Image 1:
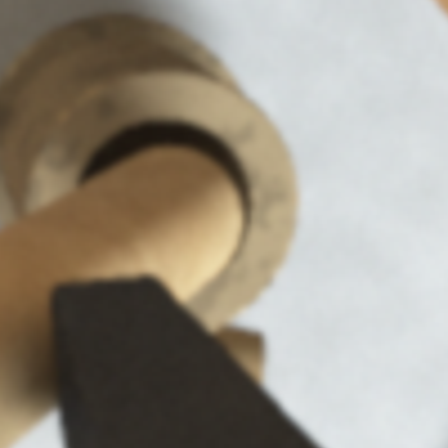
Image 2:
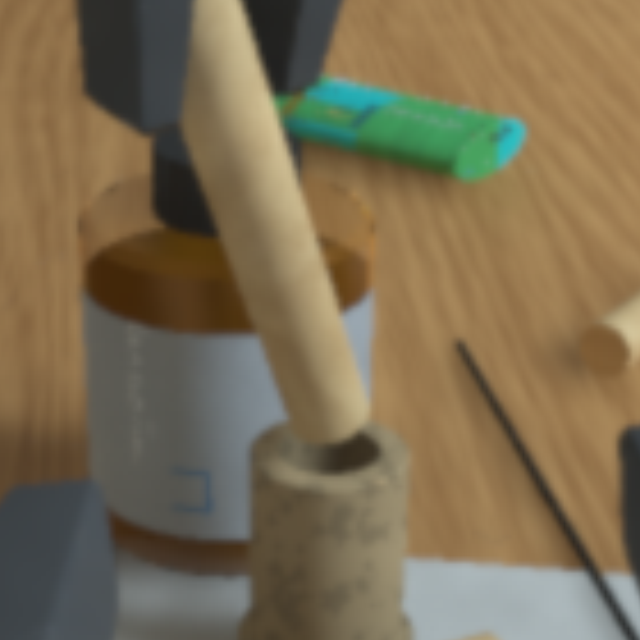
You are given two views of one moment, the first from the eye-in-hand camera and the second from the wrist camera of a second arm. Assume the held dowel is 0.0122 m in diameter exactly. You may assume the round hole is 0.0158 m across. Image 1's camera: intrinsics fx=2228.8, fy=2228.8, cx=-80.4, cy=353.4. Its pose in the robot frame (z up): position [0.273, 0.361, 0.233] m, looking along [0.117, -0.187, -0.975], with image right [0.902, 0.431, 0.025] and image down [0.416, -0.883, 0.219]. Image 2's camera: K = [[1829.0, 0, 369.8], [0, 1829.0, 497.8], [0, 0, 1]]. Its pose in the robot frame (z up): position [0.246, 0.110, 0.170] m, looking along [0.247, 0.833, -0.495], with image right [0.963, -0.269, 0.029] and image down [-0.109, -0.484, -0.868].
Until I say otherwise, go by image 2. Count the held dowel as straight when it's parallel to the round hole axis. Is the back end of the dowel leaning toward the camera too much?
Yes
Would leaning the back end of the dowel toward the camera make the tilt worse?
Yes
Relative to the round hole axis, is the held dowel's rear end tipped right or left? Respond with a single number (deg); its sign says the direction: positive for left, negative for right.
+15
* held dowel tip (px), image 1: (170, 217)
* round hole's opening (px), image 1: (162, 207)
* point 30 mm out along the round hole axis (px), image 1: (215, 269)
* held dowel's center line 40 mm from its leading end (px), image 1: (39, 307)
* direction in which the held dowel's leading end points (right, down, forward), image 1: [0.33, -0.21, 0.92]
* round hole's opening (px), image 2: (329, 449)
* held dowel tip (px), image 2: (330, 416)
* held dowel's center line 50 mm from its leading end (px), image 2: (234, 137)
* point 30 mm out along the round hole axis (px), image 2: (333, 264)
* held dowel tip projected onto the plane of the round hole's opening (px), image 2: (329, 449)
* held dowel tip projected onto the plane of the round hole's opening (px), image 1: (162, 207)
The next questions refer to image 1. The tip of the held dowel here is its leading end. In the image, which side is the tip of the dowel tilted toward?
Right
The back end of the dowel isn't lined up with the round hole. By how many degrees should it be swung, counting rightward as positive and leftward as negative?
+21°
